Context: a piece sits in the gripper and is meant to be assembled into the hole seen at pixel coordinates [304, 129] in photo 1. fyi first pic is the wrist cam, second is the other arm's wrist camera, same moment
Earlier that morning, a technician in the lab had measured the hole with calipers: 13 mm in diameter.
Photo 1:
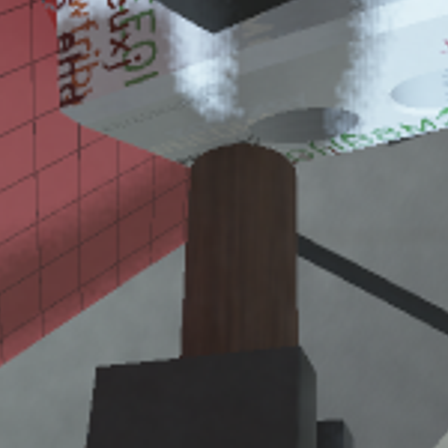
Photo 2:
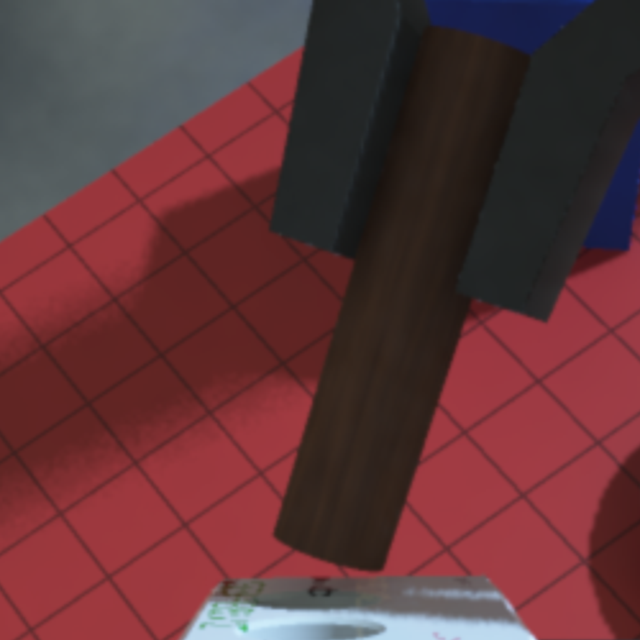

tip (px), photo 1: (243,175)
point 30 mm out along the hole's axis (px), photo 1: (331,385)
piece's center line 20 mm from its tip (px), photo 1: (239,326)
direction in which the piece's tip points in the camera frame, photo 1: [0.03, -0.89, 0.45]
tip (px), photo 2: (328,551)
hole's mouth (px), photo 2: (315,599)
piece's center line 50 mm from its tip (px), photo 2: (481,63)
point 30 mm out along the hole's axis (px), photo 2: (310,296)
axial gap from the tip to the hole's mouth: 0.4 cm
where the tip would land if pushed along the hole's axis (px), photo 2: (328,588)
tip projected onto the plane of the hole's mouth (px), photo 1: (240,142)

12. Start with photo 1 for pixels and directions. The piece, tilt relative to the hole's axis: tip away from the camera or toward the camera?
away

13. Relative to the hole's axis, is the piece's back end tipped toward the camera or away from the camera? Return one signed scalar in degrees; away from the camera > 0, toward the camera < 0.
-18

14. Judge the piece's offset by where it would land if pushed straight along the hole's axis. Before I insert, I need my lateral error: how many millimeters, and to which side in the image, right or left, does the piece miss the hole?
8 mm, left

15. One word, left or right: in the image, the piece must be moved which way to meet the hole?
right

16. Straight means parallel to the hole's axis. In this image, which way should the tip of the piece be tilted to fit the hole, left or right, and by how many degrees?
Left, 5 degrees

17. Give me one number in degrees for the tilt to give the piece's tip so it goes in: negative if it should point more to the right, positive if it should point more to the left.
+5°

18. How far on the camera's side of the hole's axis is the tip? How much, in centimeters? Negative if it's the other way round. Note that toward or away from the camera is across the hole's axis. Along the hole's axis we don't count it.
-0.2

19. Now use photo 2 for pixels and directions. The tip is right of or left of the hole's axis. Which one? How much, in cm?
right, 0.1 cm

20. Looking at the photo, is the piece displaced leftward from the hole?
No

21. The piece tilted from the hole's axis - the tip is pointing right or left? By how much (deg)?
left, 18°

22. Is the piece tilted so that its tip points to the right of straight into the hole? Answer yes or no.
no
